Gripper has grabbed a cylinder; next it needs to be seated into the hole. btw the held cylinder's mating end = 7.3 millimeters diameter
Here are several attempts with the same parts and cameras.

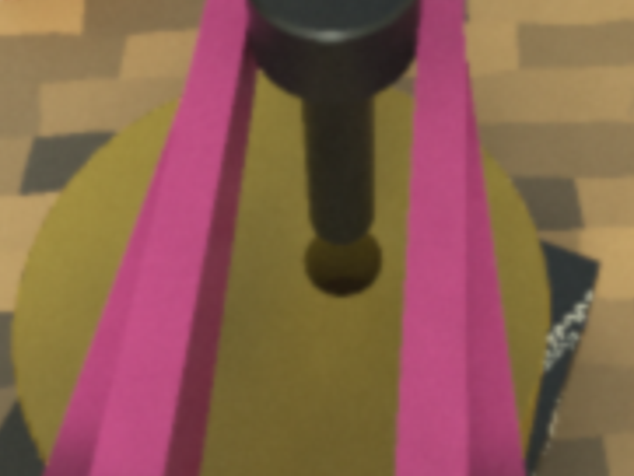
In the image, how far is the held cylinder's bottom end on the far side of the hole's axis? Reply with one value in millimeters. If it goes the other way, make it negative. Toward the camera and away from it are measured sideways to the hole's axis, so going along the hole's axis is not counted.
0.0
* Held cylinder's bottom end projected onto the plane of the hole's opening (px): (343, 259)

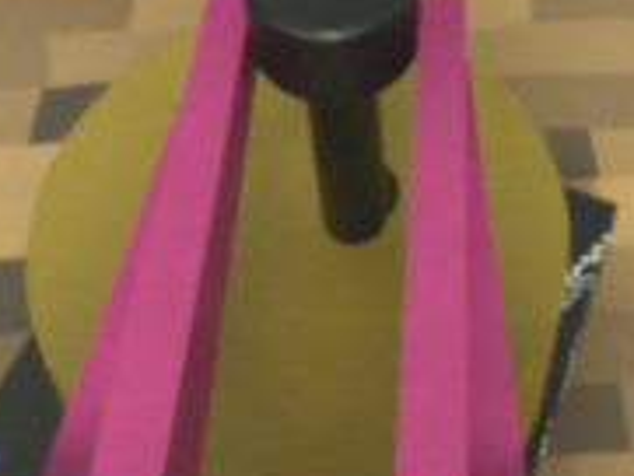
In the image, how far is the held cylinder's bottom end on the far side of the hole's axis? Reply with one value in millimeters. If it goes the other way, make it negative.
-4.6
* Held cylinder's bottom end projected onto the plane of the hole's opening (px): (354, 227)

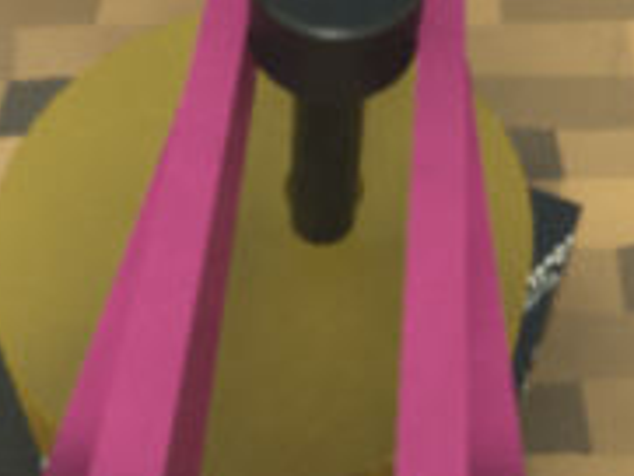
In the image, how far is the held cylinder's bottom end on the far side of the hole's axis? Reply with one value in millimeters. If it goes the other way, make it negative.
-4.9
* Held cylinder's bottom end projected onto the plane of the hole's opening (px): (322, 225)

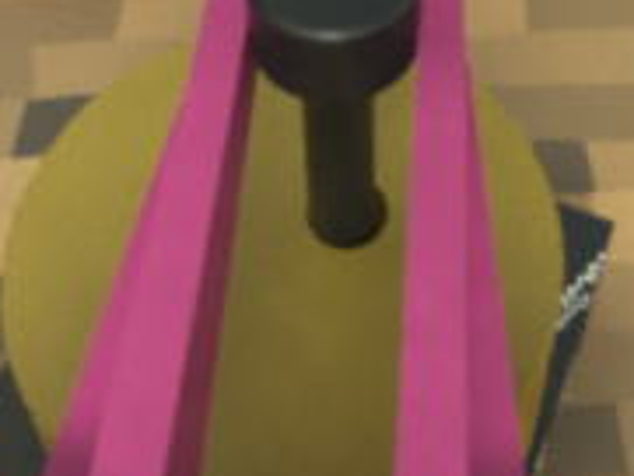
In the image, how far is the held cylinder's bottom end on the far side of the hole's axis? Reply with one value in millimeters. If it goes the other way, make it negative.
-0.4
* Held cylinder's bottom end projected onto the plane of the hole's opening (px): (341, 215)

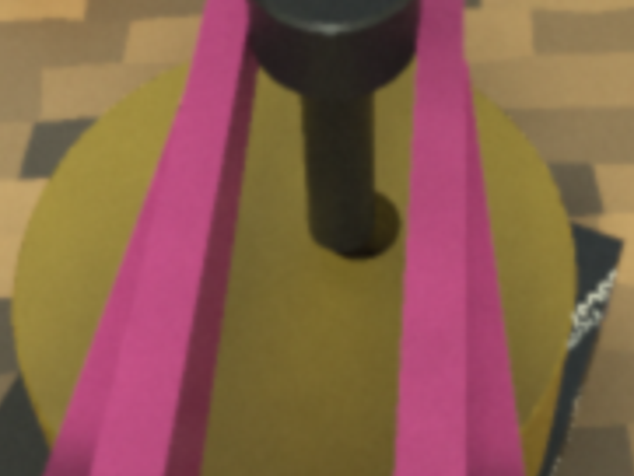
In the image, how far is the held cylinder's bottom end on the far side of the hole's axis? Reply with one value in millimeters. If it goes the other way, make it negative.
-0.6
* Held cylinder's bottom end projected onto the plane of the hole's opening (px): (341, 228)

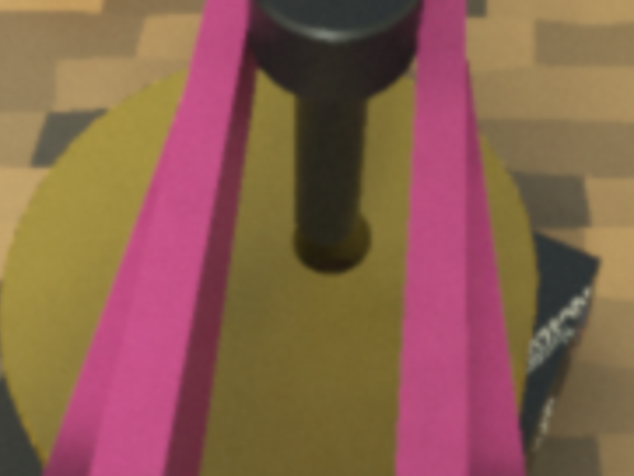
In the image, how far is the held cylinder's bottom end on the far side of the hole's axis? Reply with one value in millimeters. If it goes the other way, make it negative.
-1.6
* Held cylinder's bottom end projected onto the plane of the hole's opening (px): (329, 251)

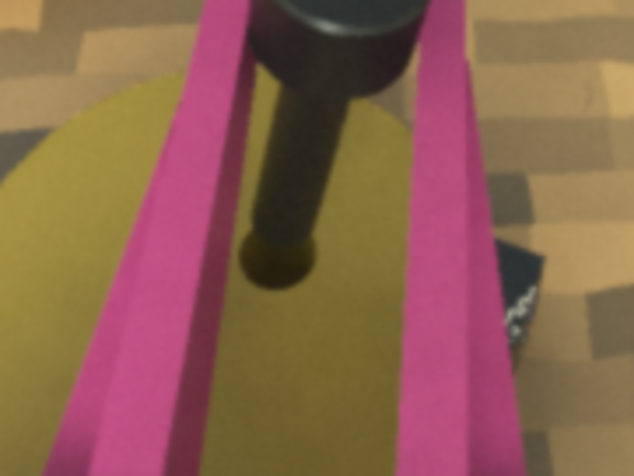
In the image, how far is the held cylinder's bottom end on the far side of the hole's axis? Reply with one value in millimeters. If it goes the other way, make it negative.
-1.8
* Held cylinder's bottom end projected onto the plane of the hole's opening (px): (288, 266)

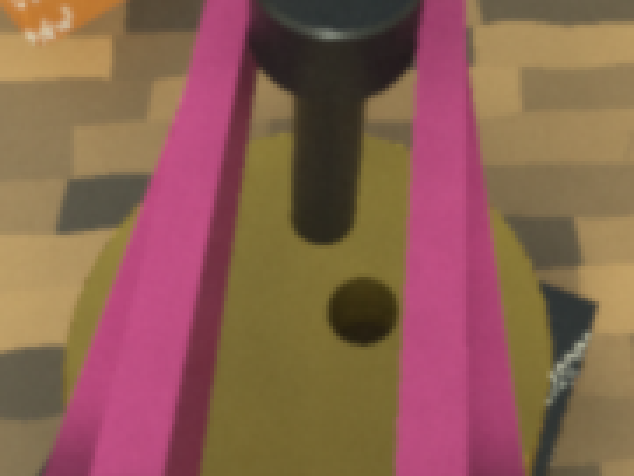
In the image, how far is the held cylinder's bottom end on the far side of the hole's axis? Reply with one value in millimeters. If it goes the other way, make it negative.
-2.3
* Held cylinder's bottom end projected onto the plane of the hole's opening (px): (329, 329)
